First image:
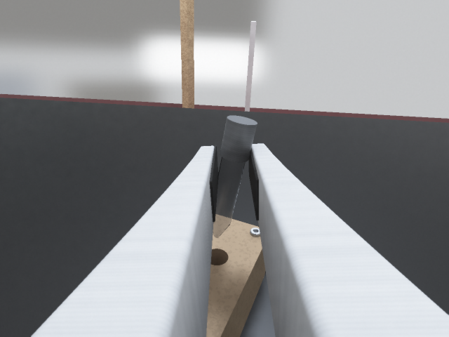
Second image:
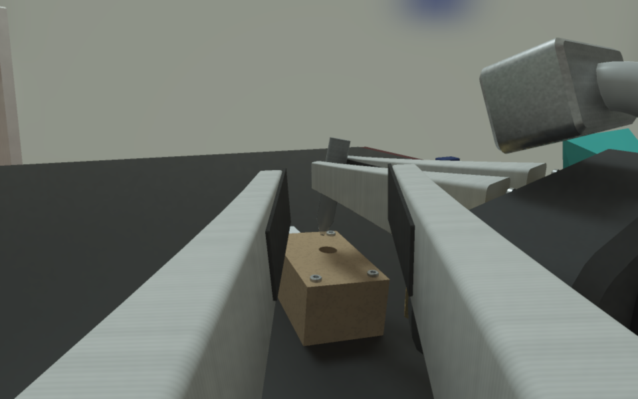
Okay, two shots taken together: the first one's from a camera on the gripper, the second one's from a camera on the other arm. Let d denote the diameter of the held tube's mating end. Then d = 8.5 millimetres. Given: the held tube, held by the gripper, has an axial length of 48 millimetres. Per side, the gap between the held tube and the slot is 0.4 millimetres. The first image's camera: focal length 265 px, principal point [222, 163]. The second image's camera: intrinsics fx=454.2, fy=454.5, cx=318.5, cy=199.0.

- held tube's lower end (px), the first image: [216, 236]
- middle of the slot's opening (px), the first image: [216, 256]
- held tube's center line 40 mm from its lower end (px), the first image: [237, 143]
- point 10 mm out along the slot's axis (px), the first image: [217, 236]
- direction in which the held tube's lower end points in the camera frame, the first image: [-0.18, 0.90, 0.40]
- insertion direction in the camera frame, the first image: [-0.04, 0.92, 0.40]
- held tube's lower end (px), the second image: [322, 235]
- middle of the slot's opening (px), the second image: [327, 249]
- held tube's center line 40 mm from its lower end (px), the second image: [337, 156]
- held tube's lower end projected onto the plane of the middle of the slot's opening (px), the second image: [321, 247]
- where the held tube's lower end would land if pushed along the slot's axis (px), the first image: [216, 249]
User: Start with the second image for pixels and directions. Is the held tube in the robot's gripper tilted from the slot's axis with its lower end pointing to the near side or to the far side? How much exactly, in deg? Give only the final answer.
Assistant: near side, 6 deg
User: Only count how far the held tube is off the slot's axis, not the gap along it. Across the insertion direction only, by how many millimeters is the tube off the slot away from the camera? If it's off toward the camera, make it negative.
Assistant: +3 mm
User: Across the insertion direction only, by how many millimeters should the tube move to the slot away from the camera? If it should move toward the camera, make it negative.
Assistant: -3 mm
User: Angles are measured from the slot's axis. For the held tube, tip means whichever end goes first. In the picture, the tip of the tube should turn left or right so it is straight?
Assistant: right
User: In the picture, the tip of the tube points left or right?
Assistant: left
